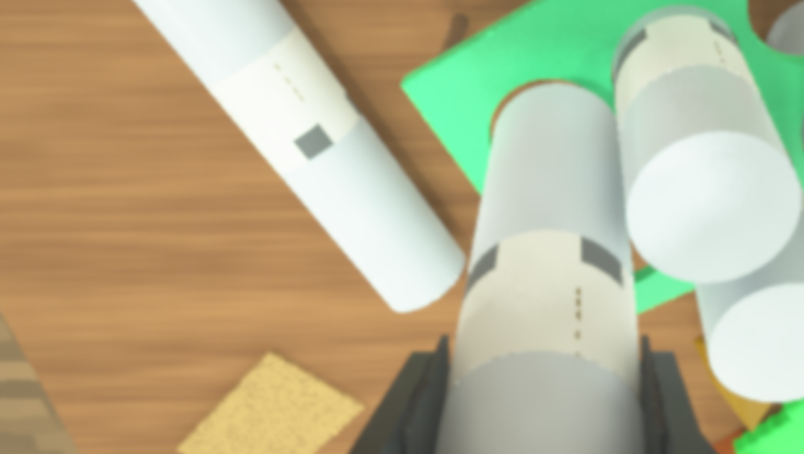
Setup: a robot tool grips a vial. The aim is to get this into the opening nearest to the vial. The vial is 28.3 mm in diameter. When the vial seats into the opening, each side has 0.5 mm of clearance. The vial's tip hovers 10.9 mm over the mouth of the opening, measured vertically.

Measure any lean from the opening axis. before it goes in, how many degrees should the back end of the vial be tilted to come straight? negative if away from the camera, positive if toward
+2°
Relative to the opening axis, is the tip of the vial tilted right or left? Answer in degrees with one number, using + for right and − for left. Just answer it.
0
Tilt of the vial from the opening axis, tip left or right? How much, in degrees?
0 degrees
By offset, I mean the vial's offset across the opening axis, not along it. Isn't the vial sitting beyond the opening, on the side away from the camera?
No
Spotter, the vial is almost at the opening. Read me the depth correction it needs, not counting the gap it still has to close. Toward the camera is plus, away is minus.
-4.4 mm
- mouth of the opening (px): x=550, y=138
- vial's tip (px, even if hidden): x=558, y=142
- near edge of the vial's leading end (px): x=561, y=88
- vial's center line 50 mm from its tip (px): x=550, y=280
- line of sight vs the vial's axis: 28 degrees
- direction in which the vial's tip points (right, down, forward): [0.00, -0.63, 0.78]
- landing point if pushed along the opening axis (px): x=559, y=121
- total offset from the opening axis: 4.8 mm
